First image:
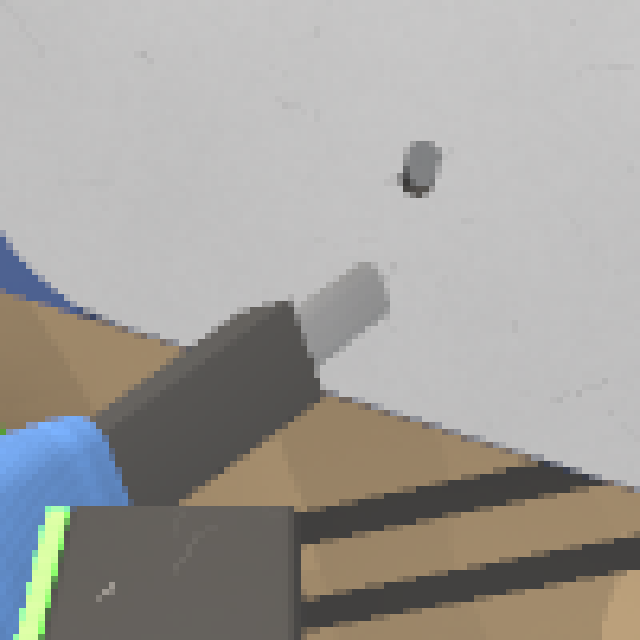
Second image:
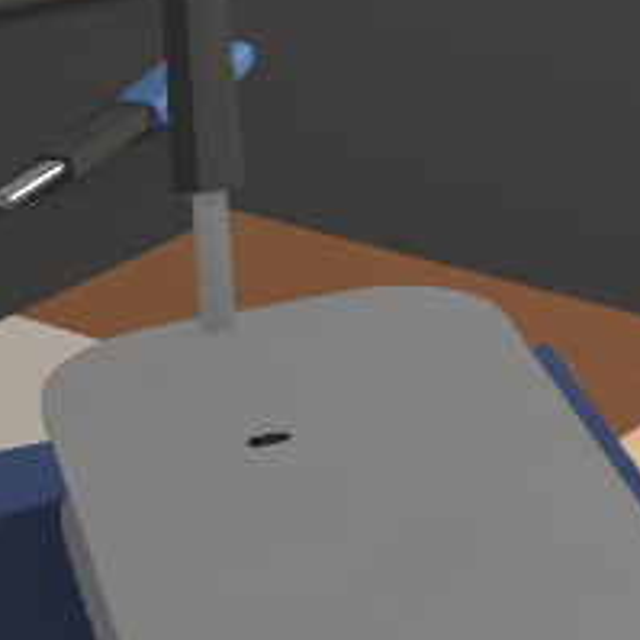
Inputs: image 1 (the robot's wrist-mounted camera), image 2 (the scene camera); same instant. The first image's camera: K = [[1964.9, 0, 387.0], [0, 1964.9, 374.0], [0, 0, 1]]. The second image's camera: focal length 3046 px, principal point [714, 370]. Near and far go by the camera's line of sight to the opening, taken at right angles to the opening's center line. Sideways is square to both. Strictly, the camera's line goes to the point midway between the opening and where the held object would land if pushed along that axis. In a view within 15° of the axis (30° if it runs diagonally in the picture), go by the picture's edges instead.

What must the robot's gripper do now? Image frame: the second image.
Tilt the held component's back end 4° to the left and 14° nearer to the camera, pivoting on its tip. Turn it 37° clockwise, as seen from its back end. Move the held component 3.2 mm to the right. Then push it straight in.

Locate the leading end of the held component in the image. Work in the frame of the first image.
[372, 289]

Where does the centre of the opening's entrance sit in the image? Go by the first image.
[420, 169]

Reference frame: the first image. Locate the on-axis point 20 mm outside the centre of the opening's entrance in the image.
[358, 305]

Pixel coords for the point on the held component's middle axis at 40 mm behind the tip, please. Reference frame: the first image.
[26, 539]

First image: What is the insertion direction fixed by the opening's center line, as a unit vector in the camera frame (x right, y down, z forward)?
[0.20, -0.49, 0.85]

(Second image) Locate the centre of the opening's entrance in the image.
[268, 439]

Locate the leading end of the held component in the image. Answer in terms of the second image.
[218, 330]

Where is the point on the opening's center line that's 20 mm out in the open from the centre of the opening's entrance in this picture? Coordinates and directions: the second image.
[242, 243]

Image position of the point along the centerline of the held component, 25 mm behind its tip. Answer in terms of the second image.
[199, 59]

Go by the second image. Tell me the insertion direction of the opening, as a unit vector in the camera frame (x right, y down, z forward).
[0.06, 0.90, 0.43]

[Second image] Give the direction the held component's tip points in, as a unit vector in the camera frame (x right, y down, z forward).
[0.04, 0.98, 0.19]

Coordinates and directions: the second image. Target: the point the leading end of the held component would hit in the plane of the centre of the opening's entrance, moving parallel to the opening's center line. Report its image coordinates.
[234, 445]

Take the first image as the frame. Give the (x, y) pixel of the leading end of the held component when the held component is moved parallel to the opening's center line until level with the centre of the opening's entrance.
[408, 210]

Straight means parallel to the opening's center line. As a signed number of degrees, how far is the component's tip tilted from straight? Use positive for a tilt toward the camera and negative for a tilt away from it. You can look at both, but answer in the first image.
-4°
